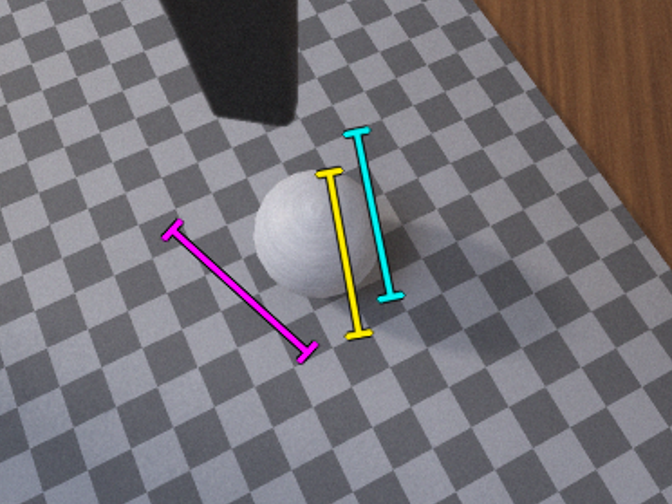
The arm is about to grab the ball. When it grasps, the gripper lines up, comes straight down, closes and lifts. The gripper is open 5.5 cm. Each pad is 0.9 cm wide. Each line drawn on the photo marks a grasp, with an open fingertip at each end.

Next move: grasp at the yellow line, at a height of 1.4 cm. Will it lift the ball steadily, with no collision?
Yes
